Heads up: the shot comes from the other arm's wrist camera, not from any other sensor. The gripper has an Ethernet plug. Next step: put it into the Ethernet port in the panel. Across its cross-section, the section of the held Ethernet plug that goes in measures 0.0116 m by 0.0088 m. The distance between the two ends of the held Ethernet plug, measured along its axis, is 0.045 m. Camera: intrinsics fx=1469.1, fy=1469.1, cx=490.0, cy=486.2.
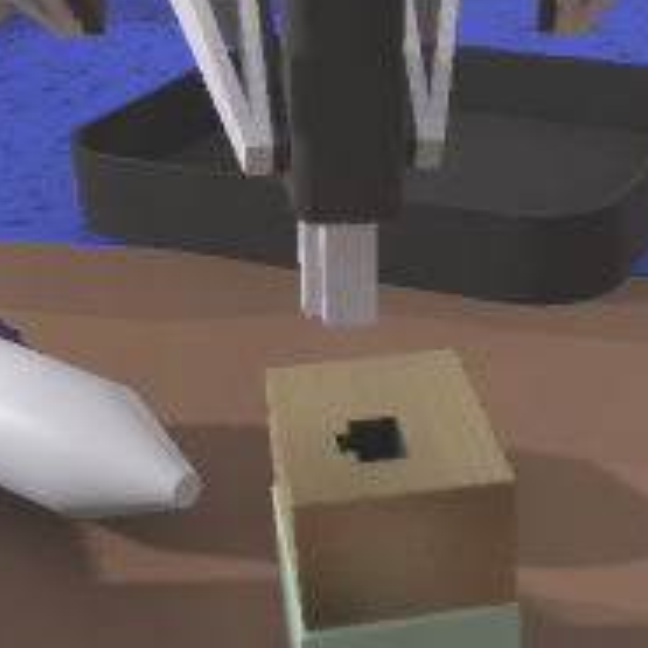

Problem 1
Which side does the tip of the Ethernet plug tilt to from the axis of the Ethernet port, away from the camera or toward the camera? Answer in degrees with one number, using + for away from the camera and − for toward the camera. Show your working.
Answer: If it were straight, the Ethernet plug would be seen about 65° from end-on
It's seen about 65° from end-on
Its top leans 65 - 65 = 0°
=> 0
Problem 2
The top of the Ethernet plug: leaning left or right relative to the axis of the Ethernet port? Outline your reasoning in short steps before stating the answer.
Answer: Tip at (344, 307)
30 mm back along its center line: (342, 85)
If it were straight, that would be at (329, 85)
The difference has a component of 12.3 px right
At about 8.16 px/mm, that's 12.3 / 8.16 = 1.5 mm
Its top leans asin(1.5 / 30) = 3° that way, so its tip points left
=> Right
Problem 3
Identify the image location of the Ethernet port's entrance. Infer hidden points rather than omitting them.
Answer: (377, 439)
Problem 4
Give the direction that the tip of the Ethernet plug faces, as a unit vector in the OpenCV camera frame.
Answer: [-0.04, 0.85, 0.53]
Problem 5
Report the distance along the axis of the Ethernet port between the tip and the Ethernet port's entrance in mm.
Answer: 19.9 mm
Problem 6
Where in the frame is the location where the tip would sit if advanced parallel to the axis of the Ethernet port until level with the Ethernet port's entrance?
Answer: (353, 436)
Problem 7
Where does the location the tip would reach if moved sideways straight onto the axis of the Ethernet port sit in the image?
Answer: (370, 309)
